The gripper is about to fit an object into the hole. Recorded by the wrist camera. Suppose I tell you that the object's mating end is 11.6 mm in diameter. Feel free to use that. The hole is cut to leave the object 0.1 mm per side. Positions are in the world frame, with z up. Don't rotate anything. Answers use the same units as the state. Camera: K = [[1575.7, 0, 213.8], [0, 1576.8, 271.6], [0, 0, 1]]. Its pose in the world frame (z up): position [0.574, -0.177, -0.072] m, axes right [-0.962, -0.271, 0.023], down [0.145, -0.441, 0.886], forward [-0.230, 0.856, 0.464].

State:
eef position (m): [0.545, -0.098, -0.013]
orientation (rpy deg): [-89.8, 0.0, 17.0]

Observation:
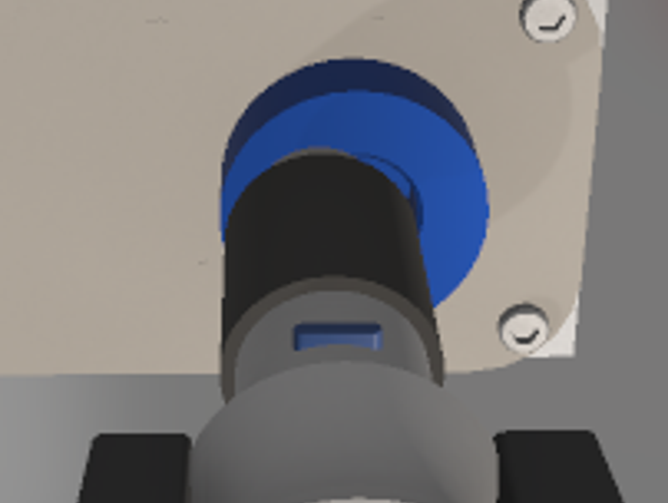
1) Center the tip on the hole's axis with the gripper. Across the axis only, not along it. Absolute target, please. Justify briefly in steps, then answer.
Now at [0.545, -0.098, -0.013]
Move by [-0.003, -0.001, 0.003]
x: 0.545 - 0.003 = 0.542
y: -0.098 - 0.001 = -0.099
z: -0.013 + 0.003 = -0.010
Answer: [0.542, -0.099, -0.010]
